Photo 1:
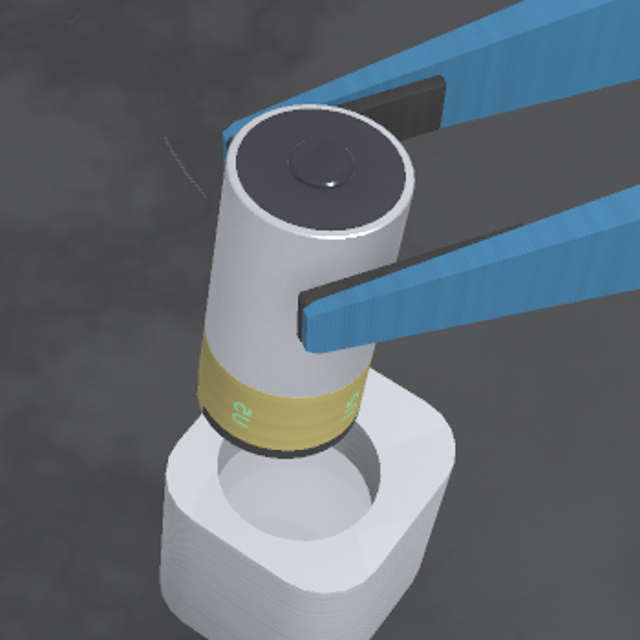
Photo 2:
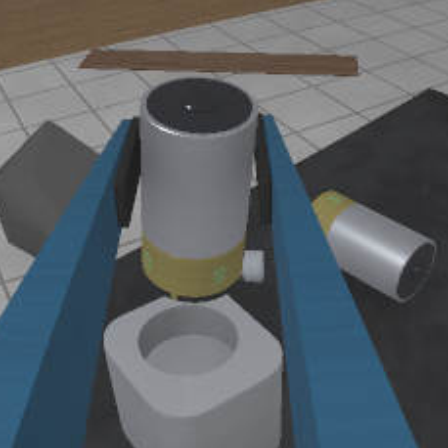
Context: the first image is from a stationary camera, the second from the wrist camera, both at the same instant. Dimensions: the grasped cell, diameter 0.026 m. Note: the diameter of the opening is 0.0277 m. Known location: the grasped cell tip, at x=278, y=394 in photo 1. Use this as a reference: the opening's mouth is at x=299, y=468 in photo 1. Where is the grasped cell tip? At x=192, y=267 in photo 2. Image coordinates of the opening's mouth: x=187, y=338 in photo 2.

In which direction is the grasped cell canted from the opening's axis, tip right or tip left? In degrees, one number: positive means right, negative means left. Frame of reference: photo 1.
-1.1
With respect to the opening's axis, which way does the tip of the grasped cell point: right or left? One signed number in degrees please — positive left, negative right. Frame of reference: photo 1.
1.1
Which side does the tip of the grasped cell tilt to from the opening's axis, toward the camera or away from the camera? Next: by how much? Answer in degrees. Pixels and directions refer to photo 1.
toward, 6.6 degrees
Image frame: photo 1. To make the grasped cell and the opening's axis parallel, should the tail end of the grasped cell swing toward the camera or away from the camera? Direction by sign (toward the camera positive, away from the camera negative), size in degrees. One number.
6.6
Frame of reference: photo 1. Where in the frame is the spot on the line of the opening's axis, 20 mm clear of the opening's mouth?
x=310, y=405
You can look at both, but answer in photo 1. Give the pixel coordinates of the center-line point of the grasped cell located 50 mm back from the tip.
x=320, y=167
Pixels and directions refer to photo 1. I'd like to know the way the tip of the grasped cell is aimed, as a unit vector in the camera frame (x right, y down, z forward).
[-0.06, 0.61, 0.79]
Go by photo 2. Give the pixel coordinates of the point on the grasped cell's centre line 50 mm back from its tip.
x=199, y=103
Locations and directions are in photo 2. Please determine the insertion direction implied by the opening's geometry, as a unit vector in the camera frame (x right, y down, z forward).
[0.02, 0.91, 0.41]
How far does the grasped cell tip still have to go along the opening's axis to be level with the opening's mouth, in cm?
2.20 cm
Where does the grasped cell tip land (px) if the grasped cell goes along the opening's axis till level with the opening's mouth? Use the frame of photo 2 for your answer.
x=197, y=326
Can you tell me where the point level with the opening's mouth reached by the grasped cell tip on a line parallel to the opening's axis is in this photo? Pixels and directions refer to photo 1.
x=267, y=463
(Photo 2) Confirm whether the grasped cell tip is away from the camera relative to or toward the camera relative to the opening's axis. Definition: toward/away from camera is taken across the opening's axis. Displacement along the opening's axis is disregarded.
away
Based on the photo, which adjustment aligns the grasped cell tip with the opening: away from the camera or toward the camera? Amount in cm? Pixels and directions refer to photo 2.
toward, 0.46 cm
